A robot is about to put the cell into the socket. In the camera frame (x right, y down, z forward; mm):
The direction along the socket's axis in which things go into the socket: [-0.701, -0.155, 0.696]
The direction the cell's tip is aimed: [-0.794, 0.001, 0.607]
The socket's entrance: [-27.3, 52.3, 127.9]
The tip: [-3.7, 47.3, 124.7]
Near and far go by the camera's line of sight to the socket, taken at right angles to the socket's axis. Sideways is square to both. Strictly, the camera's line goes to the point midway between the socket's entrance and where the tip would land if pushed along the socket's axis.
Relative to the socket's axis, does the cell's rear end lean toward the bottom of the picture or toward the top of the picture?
up

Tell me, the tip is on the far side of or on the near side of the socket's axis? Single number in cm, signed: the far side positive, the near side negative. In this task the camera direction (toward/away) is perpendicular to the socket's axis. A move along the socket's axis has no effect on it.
+0.6

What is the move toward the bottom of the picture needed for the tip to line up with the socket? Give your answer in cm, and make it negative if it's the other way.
+1.5

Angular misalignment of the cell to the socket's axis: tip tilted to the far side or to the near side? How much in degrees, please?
0 degrees
